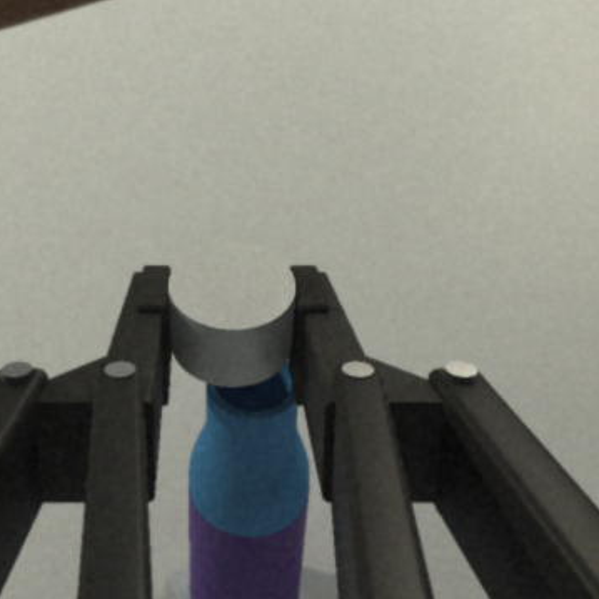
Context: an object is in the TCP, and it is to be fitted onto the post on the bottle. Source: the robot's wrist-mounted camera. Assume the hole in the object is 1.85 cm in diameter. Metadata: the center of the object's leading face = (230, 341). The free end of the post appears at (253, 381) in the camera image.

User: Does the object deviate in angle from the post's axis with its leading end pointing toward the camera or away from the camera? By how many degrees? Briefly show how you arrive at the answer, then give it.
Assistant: If it were straight, the object would be seen about 44° from end-on
It's seen about 44° from end-on
Its back end leans 44 - 44 = 0°
=> 0°
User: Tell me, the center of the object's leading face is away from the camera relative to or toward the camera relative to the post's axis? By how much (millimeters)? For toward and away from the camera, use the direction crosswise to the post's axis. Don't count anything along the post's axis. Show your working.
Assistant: Leading end at (230, 341), post at (253, 381)
Gap along the axis ≈ 9.8 mm
Pushed straight on, it lands at (229, 377)
Its miss has a component of 2.9 px away from the camera
Scale that way ≈ 4.0 px/mm
Offset = 2.9 / 4.0 = 0.7 mm
=> 0.7 mm away
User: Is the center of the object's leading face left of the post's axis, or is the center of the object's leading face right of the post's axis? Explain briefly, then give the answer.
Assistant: Leading end at (230, 341), post at (253, 381)
Gap along the axis ≈ 9.8 mm
Pushed straight on, it lands at (229, 377)
Its miss has a component of 23.2 px left
Scale that way ≈ 5.22 px/mm
Offset = 23.2 / 5.22 = 4.4 mm
=> Left
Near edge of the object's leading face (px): (228, 387)
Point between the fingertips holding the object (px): (229, 311)
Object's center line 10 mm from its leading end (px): (231, 301)
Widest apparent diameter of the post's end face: 93 px
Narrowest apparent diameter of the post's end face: 71 px
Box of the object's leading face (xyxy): [170, 299, 291, 387]
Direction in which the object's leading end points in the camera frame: [0.00, 0.84, 0.54]
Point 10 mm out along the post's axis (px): (254, 343)
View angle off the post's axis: 42°
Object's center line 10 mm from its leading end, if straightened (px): (231, 301)
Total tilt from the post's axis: 0°
